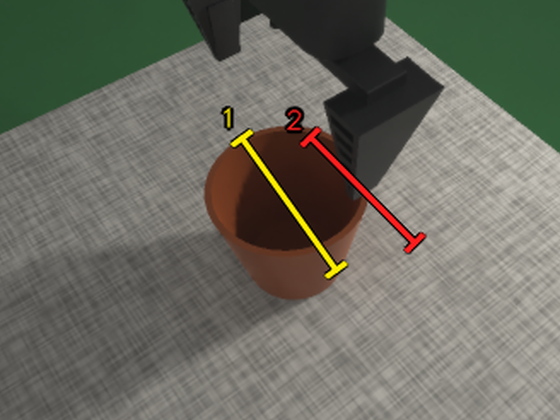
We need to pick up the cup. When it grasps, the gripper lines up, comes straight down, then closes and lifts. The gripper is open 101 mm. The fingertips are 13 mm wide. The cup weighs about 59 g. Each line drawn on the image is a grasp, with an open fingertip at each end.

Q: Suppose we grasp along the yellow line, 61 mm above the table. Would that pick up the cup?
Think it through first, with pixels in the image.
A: Open fingertips: [242, 138] and [336, 270]
Way in: clear.
The fingers overlap it by 9 mm from their tips.
Width at the pads: 84 mm
Once gripped, the pads press on it head-on.
Weight: about 59 g
Center of mass: [292, 228], 2 mm horizontally from the middle of where it's gripped
The pads can hold that.
Answer: Yes
